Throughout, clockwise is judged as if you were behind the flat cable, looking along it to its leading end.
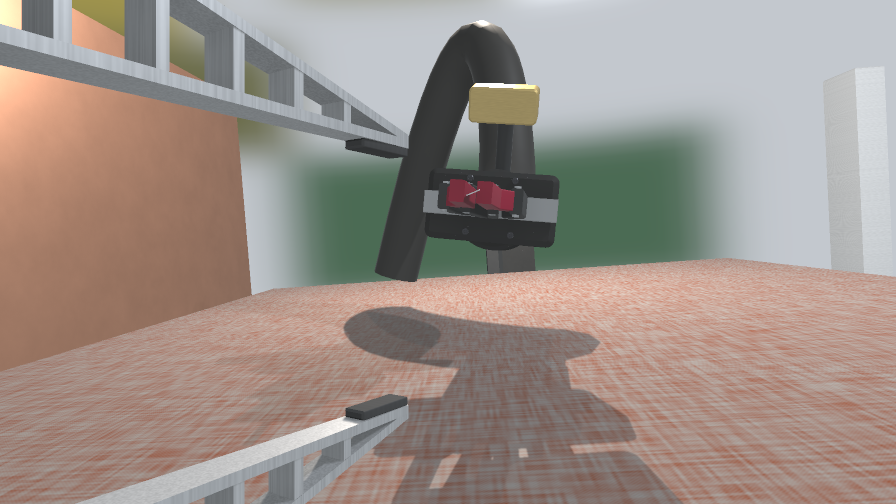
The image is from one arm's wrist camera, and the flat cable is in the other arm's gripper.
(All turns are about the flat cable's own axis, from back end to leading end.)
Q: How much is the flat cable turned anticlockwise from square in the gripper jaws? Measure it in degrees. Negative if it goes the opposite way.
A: -27
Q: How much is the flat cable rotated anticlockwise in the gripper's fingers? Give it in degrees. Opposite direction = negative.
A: -27
